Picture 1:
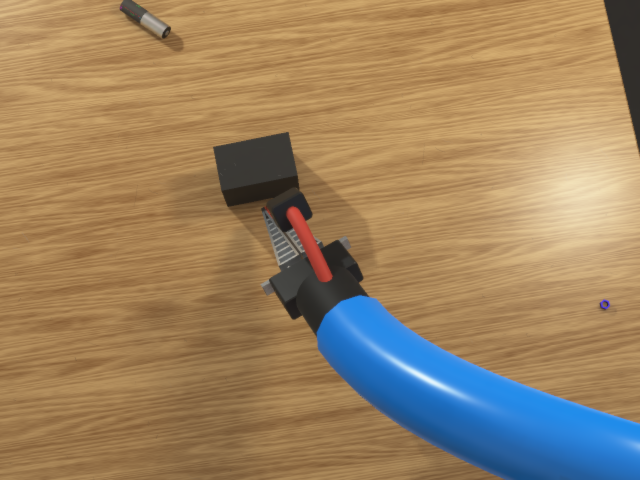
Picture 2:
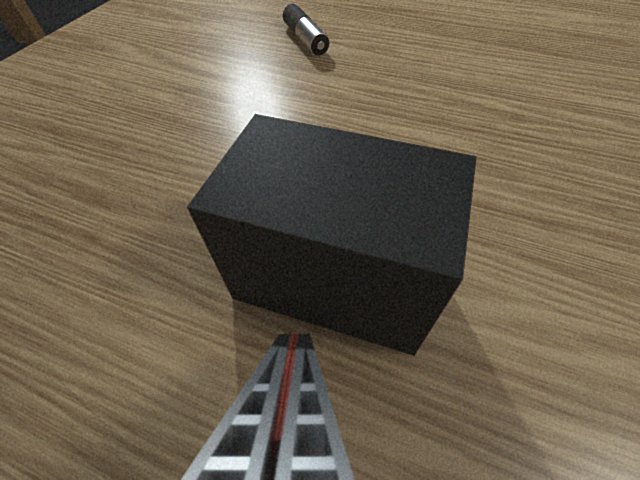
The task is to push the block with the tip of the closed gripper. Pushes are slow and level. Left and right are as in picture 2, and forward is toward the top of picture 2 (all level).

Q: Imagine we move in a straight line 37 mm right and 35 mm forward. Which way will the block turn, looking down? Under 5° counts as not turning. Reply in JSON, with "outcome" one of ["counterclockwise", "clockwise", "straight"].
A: {"outcome": "counterclockwise"}

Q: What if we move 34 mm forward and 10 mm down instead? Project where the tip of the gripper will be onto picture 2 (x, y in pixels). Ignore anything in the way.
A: [300, 274]

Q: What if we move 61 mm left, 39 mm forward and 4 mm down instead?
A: [145, 258]

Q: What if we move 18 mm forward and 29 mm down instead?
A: [302, 331]

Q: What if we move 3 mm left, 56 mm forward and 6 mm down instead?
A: [295, 225]

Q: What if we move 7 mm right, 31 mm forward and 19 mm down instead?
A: [318, 291]

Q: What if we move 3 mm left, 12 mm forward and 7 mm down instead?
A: [288, 324]

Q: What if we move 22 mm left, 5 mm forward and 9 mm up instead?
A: [222, 324]

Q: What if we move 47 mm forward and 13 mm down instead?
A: [302, 252]
